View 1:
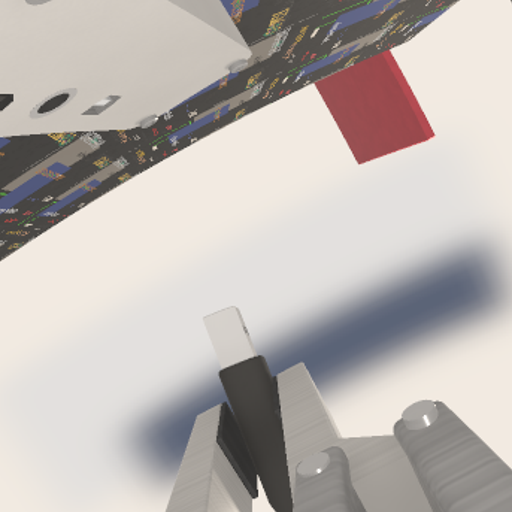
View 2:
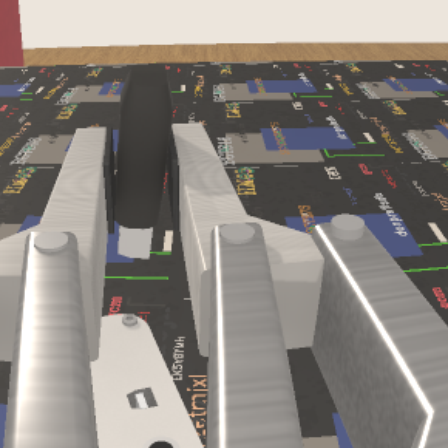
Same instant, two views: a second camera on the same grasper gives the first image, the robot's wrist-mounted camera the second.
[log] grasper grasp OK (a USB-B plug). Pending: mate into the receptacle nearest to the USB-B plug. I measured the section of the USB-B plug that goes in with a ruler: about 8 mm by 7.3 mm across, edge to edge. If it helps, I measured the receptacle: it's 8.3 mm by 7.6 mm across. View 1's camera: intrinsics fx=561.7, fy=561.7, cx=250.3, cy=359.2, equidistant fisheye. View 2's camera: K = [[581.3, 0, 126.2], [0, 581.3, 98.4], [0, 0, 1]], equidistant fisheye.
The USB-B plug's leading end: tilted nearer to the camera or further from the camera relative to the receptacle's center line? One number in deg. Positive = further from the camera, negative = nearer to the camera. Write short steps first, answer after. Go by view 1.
If it were straight, the USB-B plug would be seen about 99° from end-on
It's seen about 81° from end-on
Its tail end leans 99 - 81 = 18° nearer to the camera, so its leading end points further from the camera
Final answer: 18
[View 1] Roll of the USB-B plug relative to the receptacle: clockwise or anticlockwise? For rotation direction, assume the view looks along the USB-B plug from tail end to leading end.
clockwise
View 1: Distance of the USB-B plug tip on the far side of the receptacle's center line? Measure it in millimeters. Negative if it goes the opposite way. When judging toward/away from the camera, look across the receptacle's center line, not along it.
-0.1
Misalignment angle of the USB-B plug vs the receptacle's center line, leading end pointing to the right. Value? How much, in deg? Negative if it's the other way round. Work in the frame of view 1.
8
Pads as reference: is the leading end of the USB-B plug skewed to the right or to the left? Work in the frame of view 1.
right
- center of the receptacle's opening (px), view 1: (102, 105)
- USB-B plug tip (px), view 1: (221, 312)
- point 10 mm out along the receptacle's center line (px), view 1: (124, 142)
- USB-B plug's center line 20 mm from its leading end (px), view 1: (254, 397)
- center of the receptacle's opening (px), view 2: (141, 398)
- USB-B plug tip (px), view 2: (133, 246)
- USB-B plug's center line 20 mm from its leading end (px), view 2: (139, 186)
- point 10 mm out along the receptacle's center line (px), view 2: (140, 374)
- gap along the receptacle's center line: 53.1 mm
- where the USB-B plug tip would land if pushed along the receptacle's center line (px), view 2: (141, 399)
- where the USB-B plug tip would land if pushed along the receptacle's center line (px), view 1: (102, 105)
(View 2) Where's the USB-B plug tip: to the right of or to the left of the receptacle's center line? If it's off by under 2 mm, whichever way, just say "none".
none
